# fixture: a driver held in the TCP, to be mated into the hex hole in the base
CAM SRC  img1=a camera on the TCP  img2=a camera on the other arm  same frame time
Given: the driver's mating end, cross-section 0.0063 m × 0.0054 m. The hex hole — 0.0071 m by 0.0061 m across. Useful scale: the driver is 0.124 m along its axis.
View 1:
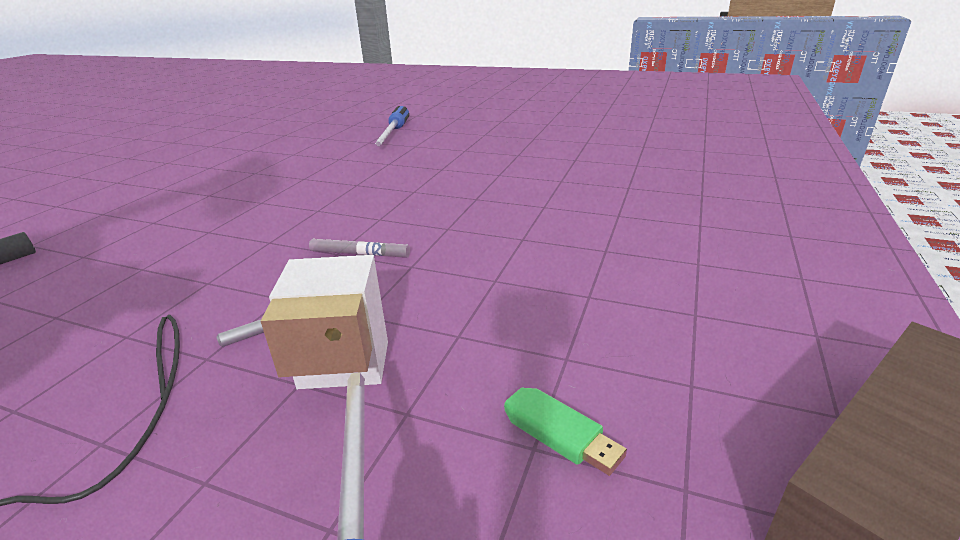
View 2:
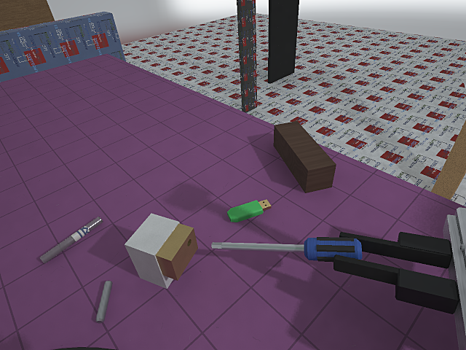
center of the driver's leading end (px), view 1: (356, 378)
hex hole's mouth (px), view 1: (333, 334)
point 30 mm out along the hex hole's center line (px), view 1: (316, 387)
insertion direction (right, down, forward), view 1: [-0.05, -0.52, 0.86]
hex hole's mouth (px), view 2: (189, 242)
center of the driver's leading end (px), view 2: (212, 245)
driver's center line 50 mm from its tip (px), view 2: (266, 247)
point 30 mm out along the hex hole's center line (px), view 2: (219, 252)
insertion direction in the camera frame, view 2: [-0.92, -0.20, 0.35]
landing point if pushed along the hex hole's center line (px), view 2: (196, 240)
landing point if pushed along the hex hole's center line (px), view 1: (362, 350)
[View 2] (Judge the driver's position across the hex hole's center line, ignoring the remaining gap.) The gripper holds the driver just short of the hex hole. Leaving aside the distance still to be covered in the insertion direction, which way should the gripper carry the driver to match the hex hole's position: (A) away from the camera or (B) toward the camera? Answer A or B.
B
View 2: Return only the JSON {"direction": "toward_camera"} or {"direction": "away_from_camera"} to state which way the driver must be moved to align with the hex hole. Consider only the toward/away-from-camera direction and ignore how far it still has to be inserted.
{"direction": "toward_camera"}
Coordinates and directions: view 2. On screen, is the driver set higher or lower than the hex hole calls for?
higher
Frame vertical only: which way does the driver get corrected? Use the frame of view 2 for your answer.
Toward the bottom
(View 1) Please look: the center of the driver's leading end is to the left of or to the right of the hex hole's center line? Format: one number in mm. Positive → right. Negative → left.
12.6
